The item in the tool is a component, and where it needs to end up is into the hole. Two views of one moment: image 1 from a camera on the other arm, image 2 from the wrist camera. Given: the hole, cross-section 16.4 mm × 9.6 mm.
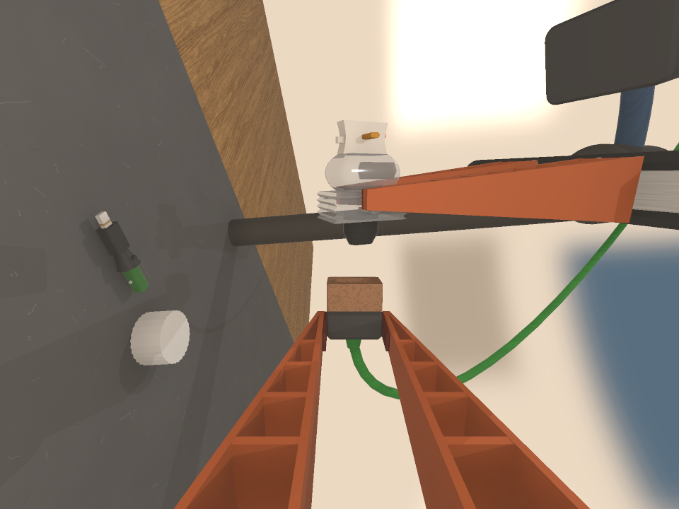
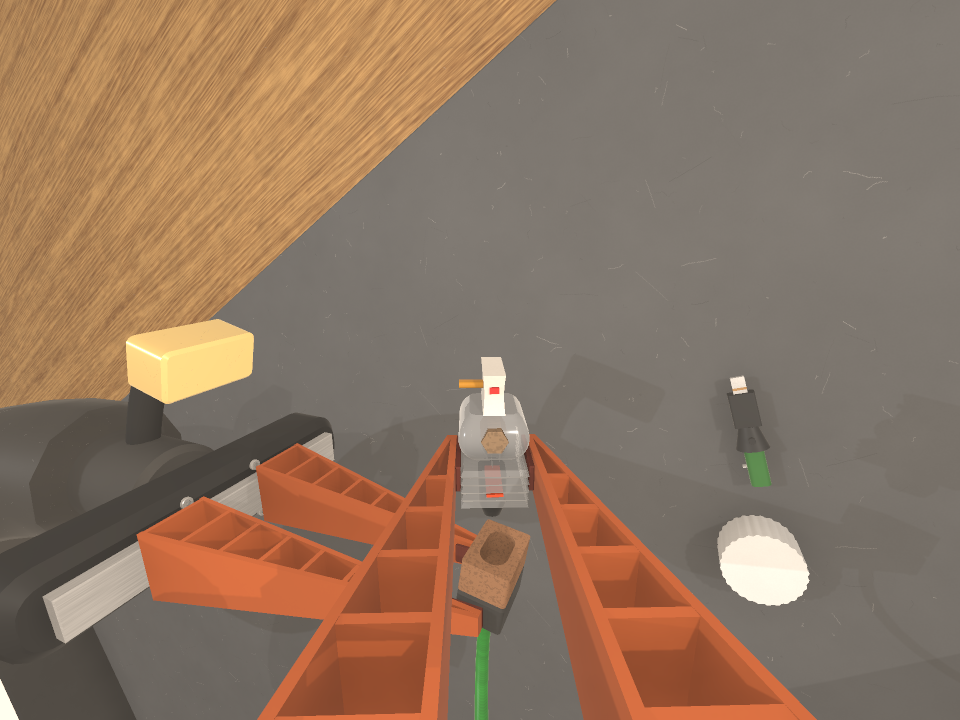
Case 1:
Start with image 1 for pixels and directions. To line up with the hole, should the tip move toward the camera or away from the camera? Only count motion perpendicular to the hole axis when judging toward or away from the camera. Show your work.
Image 1: tip at [360, 243], hole at [353, 280]
Image 2: tip at [491, 506], hole at [497, 547]
Let g be the gap along the axis, d the offset away from image 1's camera, and s the offset to the right in image 1
s ≈ 2.8 mm
In image 1 it looks 15.6 mm out along the axis: 0.98 g + 0.19 d = 15.6
In image 2 it looks -4.3 mm across the axis (right is positive): 0.96 d - 0.28 s = -4.3
Solving: g = 16.6 mm, d = -3.7 mm
Answer: away

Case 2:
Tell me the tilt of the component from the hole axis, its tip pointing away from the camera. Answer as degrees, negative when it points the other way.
+8

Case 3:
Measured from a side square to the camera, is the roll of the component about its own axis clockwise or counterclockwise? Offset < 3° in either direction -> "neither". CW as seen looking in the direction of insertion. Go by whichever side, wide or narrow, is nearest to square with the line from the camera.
counterclockwise

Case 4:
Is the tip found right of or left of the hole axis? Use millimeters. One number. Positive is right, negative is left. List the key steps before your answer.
Tip at [360, 243], hole at [353, 280]
Gap along the axis ≈ 16.6 mm
Pushed straight in, it lands at [360, 282]
Its miss has a component of 6.4 px right
Scale that way ≈ 2.31 px/mm
Offset = 6.4 / 2.31 = 2.8 mm
Answer: +2.8

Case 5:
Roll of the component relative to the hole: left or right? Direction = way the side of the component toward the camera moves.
right

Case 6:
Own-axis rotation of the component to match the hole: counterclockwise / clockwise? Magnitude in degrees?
clockwise, 24°
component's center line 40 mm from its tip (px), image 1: [362, 143]
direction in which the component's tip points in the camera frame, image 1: [0.00, 0.97, 0.25]
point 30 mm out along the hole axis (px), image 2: [511, 471]
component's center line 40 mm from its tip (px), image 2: [492, 389]
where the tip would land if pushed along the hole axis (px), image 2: [484, 547]

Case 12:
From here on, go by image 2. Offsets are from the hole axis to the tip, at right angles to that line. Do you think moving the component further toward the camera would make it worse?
Yes
